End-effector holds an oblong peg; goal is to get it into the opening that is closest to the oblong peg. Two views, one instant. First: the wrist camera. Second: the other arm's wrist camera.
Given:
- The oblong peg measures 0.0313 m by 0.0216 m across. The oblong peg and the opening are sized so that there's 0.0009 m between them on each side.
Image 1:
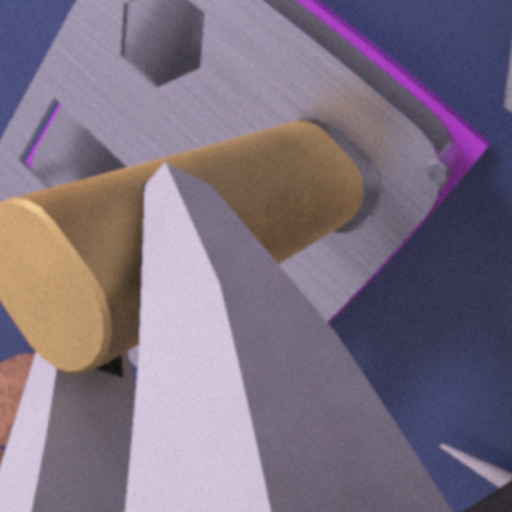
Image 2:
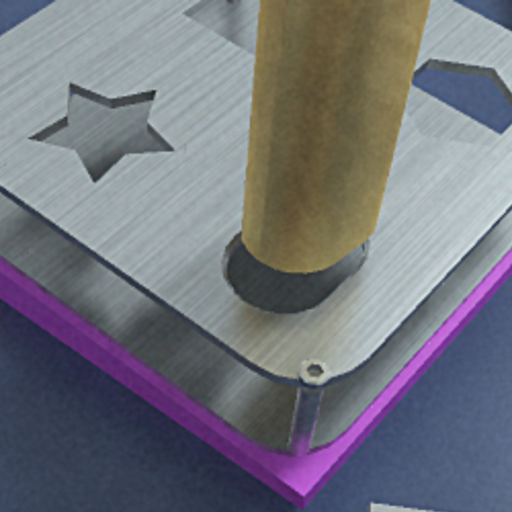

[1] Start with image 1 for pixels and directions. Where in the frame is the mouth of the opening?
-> (325, 176)
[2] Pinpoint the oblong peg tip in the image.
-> (315, 173)
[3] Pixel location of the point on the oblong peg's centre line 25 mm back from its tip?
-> (271, 193)
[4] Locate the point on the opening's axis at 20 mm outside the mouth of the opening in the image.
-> (301, 193)
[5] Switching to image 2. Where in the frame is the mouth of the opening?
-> (296, 252)
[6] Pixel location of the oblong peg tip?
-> (309, 228)
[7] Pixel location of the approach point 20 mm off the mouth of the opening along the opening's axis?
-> (307, 179)
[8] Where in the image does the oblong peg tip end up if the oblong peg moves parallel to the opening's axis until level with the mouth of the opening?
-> (306, 250)
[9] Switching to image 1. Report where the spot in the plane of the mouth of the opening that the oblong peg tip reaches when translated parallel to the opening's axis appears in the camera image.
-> (322, 168)
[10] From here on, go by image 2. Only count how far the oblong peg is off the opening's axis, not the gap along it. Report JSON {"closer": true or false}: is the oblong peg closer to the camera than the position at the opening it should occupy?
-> {"closer": false}
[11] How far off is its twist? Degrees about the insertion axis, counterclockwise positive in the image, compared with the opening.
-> -4
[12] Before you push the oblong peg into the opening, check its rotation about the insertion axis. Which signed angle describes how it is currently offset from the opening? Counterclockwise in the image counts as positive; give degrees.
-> -4°
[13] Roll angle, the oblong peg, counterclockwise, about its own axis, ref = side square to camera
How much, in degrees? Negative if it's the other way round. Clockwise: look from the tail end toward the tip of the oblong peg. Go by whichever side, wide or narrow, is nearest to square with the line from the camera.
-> -35
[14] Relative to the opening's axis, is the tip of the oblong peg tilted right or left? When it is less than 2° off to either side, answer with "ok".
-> ok
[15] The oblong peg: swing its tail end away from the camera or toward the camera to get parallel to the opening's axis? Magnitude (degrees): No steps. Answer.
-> 7° toward
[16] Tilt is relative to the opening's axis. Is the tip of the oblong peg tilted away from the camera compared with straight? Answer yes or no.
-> no
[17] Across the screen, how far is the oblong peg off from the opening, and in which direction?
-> 1.9 mm to the right
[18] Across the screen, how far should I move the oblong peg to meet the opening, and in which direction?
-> 1.9 mm to the left
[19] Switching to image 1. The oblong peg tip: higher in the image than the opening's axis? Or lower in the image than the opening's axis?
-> Higher
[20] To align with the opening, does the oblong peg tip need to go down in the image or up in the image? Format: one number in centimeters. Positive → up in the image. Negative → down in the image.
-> -0.20
